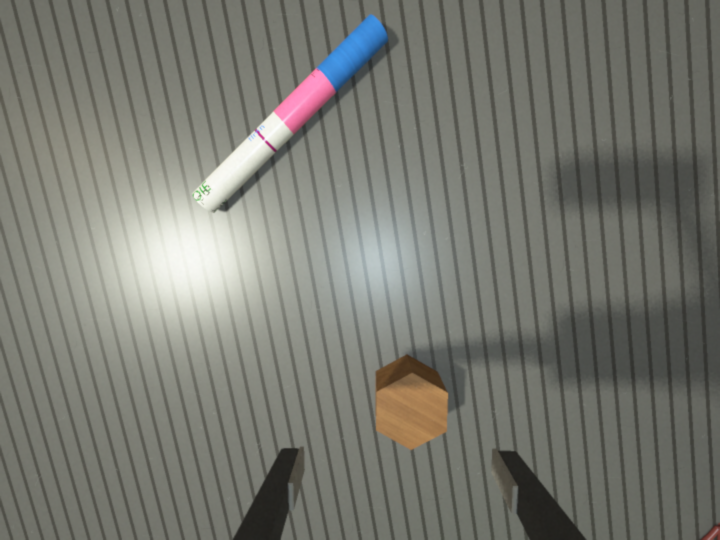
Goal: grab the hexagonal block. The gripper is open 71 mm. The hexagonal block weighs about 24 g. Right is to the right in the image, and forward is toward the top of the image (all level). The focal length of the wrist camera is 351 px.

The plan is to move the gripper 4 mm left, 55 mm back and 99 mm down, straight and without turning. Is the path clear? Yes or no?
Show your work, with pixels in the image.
Path of the gripper's tip: [397, 459] to [379, 438]
Height above the table: 93 mm to -6 mm
After 107 mm, a finger hits the table at [324, 432].
Answer: No

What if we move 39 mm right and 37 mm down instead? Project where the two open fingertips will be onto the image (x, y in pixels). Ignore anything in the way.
[398, 410] and [547, 411]

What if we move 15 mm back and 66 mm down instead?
[326, 408] and [450, 409]

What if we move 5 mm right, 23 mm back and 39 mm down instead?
[330, 449] and [472, 451]

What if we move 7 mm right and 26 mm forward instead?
[320, 393] and [512, 394]

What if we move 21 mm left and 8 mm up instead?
[242, 470] and [438, 473]

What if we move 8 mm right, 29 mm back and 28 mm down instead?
[333, 476] and [485, 478]
